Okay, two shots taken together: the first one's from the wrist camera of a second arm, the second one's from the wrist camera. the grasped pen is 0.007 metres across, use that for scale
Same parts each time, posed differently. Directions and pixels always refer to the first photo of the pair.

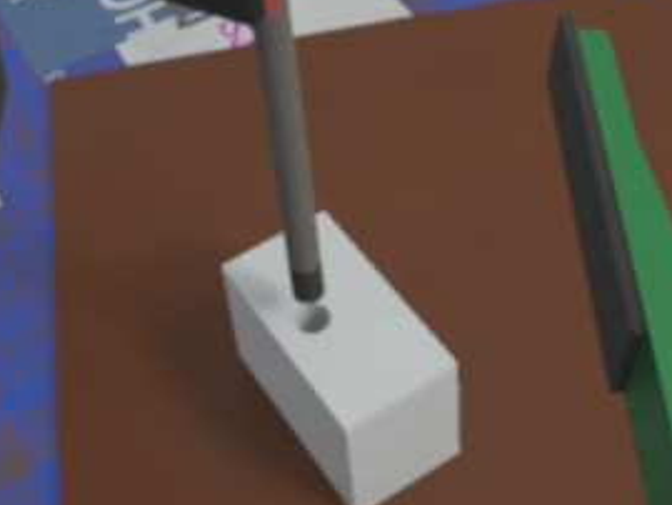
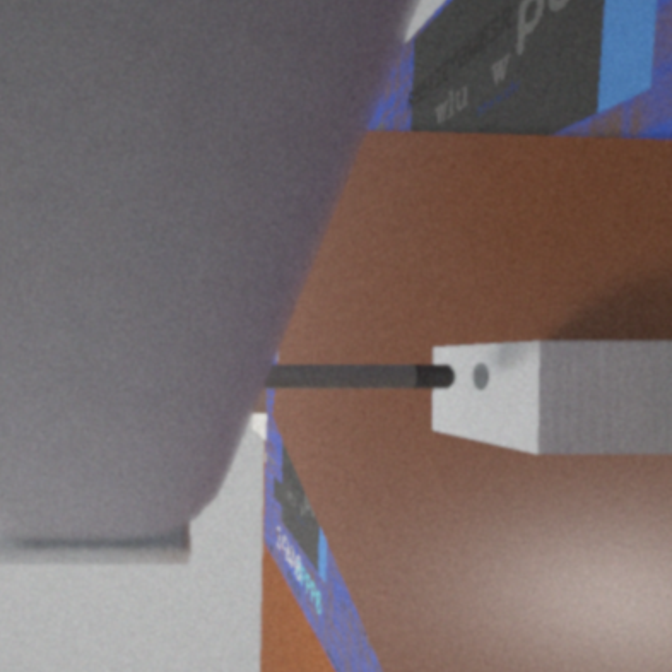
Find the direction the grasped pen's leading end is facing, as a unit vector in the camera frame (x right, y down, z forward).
[0.09, 0.75, 0.65]

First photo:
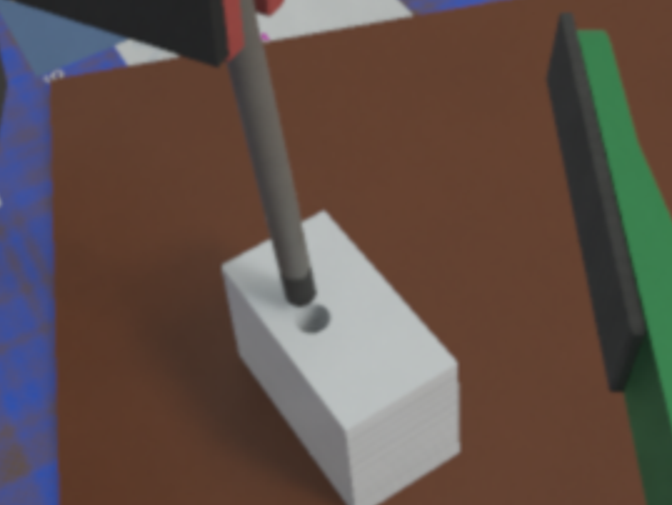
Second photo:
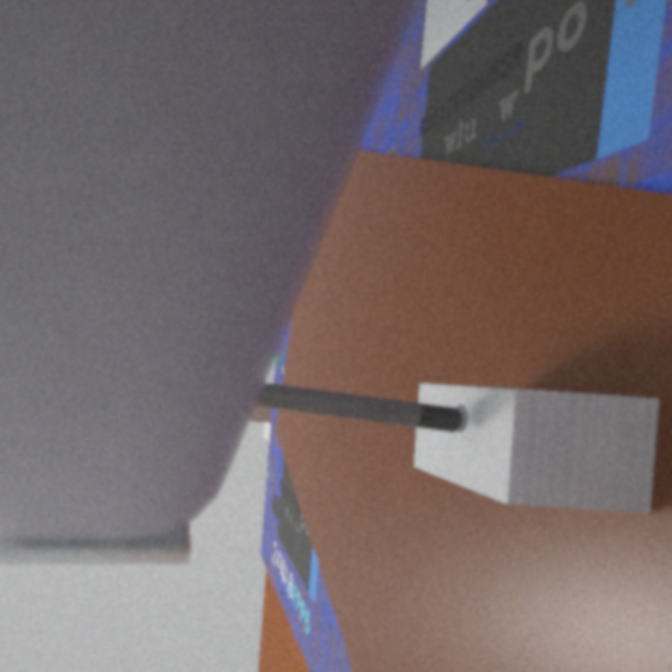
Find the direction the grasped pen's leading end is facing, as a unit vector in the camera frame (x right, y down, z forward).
[0.14, 0.70, 0.70]

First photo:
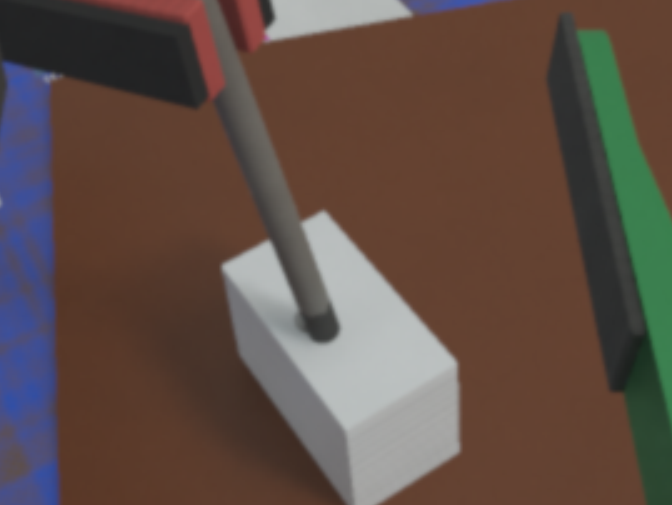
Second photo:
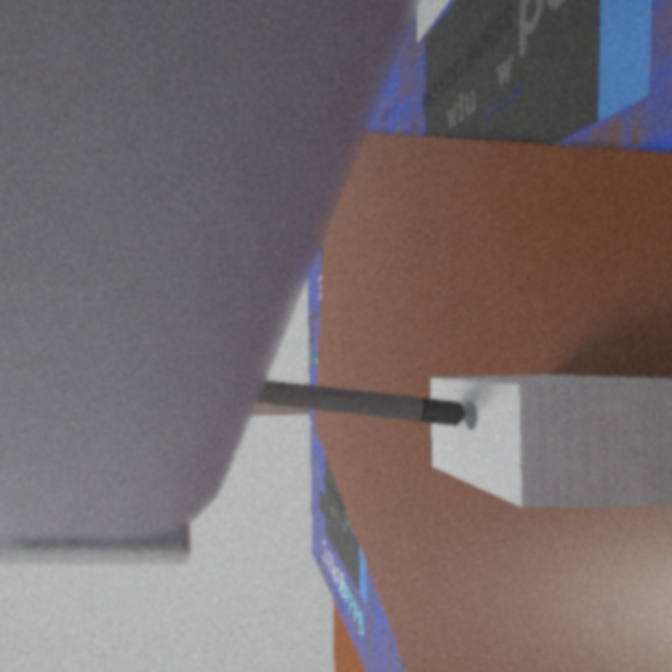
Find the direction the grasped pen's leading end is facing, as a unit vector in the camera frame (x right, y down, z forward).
[0.23, 0.70, 0.67]

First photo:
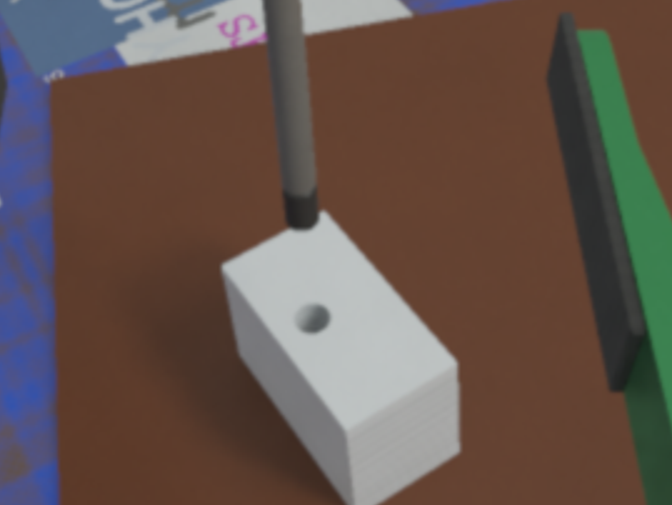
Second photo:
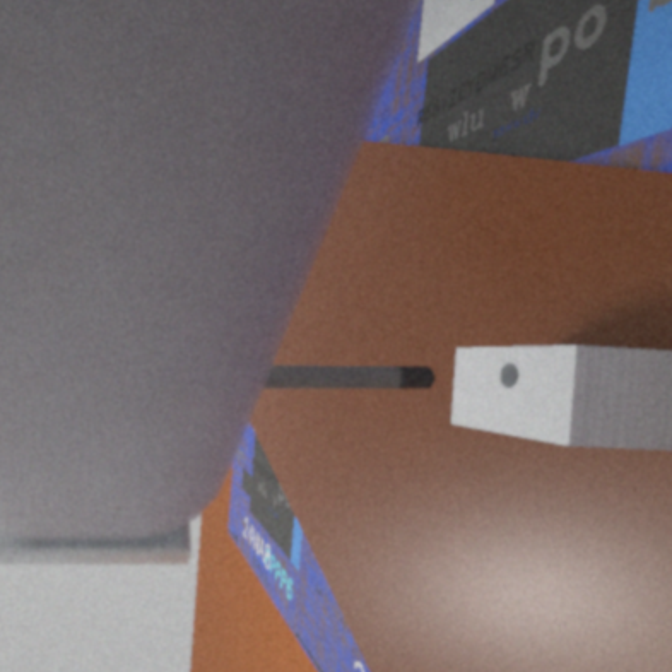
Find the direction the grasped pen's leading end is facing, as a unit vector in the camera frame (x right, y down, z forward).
[0.07, 0.78, 0.62]
